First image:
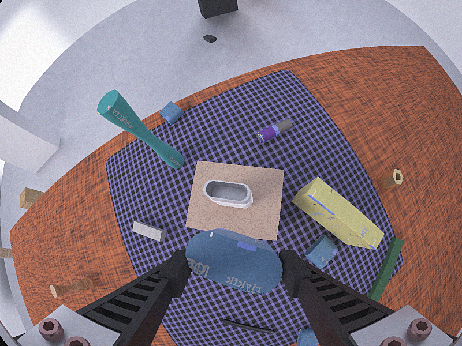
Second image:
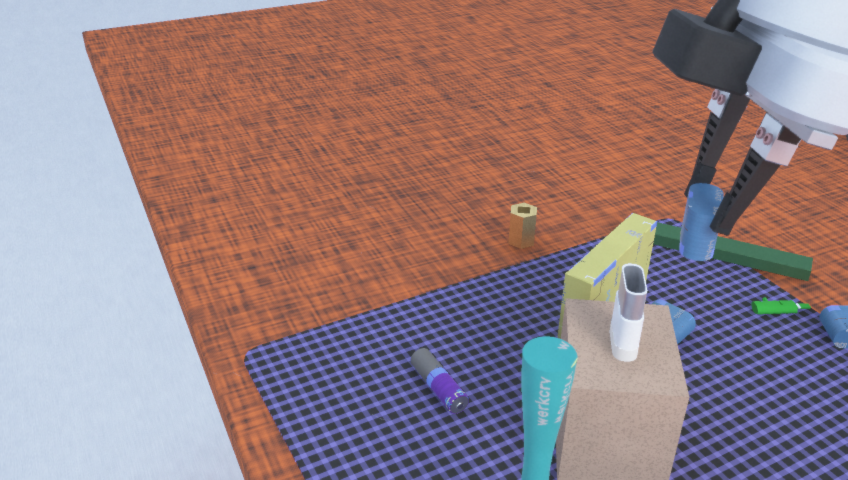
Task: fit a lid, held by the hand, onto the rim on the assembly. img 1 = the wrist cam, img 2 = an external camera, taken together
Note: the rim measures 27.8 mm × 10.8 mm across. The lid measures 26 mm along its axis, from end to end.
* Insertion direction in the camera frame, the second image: [-0.01, 0.84, 0.54]
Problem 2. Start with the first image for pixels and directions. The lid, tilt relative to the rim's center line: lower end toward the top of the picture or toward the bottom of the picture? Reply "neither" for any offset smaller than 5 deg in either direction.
neither
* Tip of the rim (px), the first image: (226, 190)
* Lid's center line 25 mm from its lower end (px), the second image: (705, 201)
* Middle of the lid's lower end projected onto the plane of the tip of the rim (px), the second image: (690, 268)
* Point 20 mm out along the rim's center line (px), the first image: (219, 183)
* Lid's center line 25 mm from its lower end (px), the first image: (233, 263)
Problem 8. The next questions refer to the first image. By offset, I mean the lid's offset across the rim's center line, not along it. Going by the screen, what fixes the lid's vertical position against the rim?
Bring it higher
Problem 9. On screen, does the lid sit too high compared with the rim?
No
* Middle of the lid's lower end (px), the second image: (696, 243)
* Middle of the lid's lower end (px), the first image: (238, 251)
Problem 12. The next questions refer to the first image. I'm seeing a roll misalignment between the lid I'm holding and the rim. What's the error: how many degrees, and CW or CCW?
11° CW
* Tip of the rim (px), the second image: (634, 278)
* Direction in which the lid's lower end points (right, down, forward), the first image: [0.09, 0.27, 0.96]
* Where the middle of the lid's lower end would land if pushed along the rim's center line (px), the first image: (241, 246)
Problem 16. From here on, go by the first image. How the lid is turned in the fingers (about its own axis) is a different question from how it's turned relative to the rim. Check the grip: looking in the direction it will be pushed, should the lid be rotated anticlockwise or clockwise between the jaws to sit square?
It should be rotated anticlockwise between the jaws.
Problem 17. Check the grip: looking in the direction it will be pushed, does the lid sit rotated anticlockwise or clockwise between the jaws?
It sits rotated clockwise between the jaws.
